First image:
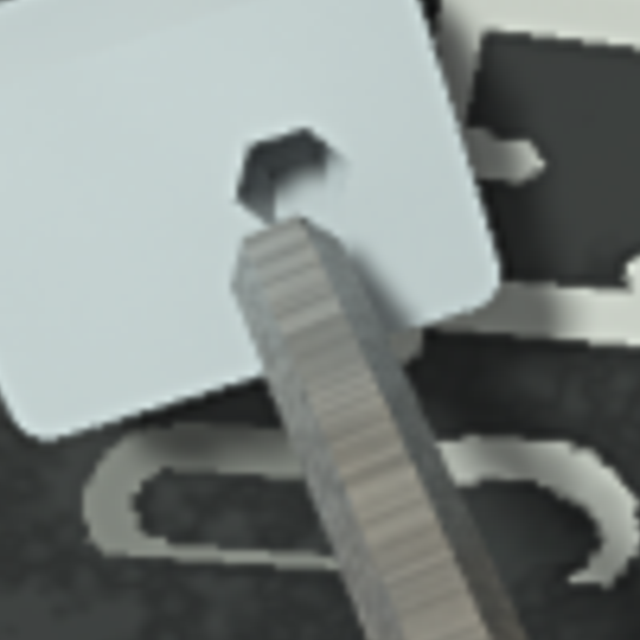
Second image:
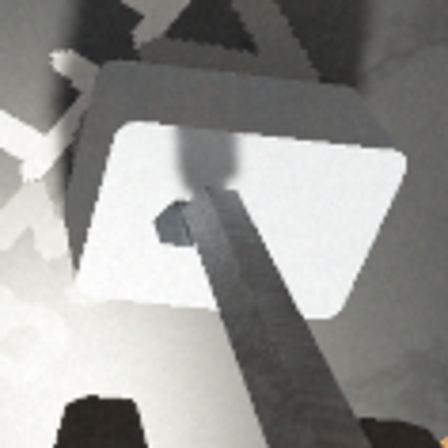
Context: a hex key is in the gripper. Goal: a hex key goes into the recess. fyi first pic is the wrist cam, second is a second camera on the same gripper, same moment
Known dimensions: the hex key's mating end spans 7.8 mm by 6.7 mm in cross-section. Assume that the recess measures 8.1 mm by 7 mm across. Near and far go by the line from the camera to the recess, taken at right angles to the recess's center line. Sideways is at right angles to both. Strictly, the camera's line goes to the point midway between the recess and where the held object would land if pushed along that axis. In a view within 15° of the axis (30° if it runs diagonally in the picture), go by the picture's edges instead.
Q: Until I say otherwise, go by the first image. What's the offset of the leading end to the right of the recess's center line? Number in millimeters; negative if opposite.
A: -1.5

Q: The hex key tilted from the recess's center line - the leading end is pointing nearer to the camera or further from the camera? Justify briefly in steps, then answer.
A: Leading end at x=283, y=257
30 mm back along its center line: x=429, y=599
If it were straight, that would be at x=330, y=541
The difference has a component of 85.9 px further from the camera
At about 14.6 px/mm, that's 85.9 / 14.6 = 5.9 mm
Its rear end leans asin(5.9 / 30) = 11° that way, so its leading end points nearer to the camera
Answer: nearer

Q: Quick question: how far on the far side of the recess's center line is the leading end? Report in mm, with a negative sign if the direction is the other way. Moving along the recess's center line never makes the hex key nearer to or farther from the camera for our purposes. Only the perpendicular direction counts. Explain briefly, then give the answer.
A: The first image: leading end at x=283, y=257, recess at x=292, y=181
The second image: leading end at x=213, y=212, recess at x=183, y=223
Let g be the gap along the axis, d the offset away from the first image's camera, and s the offset to the right in the first image
s ≈ -1.5 mm
In the first image it looks 4.8 mm out along the axis: 0.46 g + 0.89 d + 0.01 s = 4.8
In the second image it looks -0.1 mm out along the axis: 0.62 g - 0.61 d - 0.49 s = -0.1
Solving: g = 2.6 mm, d = 4.0 mm
Answer: 4.0

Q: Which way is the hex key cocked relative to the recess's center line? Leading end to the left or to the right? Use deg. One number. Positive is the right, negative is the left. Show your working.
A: Leading end at x=283, y=257
30 mm back along its center line: x=429, y=599
If it were straight, that would be at x=330, y=541
The difference has a component of 89.7 px to the right
At about 18.99 px/mm, that's 89.7 / 18.99 = 4.7 mm
Its rear end leans asin(4.7 / 30) = 9° that way, so its leading end points to the left
Answer: -9
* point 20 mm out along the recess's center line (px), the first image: x=324, y=341
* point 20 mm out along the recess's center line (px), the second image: x=222, y=332
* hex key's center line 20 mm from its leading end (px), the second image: x=245, y=284
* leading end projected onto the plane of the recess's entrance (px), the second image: x=209, y=200
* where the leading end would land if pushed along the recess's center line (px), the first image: x=279, y=238
